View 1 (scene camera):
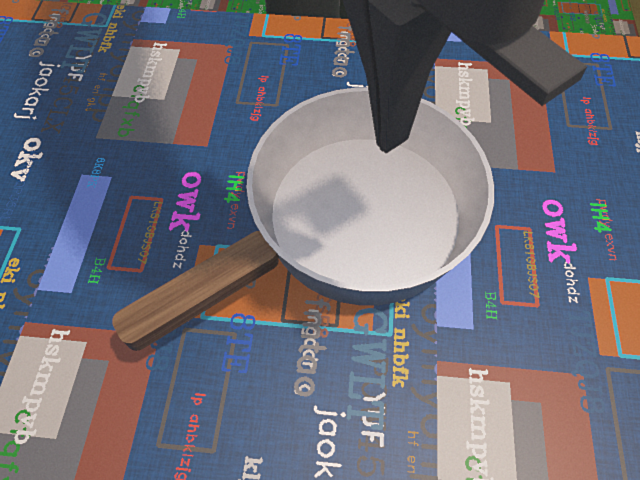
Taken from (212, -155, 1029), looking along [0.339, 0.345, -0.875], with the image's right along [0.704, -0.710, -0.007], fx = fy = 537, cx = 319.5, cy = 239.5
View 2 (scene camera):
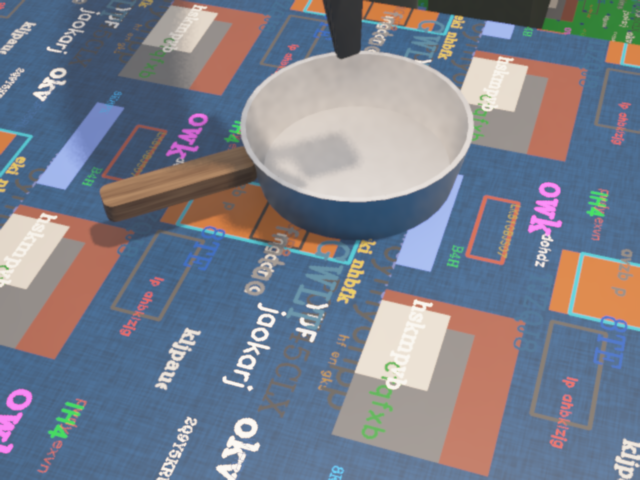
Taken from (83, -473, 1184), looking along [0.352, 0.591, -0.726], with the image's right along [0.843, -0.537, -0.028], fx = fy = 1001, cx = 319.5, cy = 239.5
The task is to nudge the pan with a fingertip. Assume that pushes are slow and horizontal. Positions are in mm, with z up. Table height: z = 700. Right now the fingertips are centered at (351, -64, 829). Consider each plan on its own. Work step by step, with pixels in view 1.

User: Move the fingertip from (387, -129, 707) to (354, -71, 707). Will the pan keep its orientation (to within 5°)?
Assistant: Center of mass: (359, 208)
Path: (483, 285) to (383, 262)
Looking along the push, its line passes 32 mm left of the center of mass.
Pushing on the left turns it clockwise.
Answer: No

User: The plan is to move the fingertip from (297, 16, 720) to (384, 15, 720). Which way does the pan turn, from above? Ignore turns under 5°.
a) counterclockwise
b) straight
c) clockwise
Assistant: Center of mass: (359, 208)
Path: (231, 226) to (322, 153)
Looking along the push, its line passes 48 mm left of the center of mass.
Pushing on the left turns it clockwise.
Answer: c

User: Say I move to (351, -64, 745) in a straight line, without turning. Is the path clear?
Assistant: Path of the gripper's tip: (392, 143) to (377, 231)
Height above the table: 129 mm to 45 mm
Nothing is in the way.
Answer: Yes.
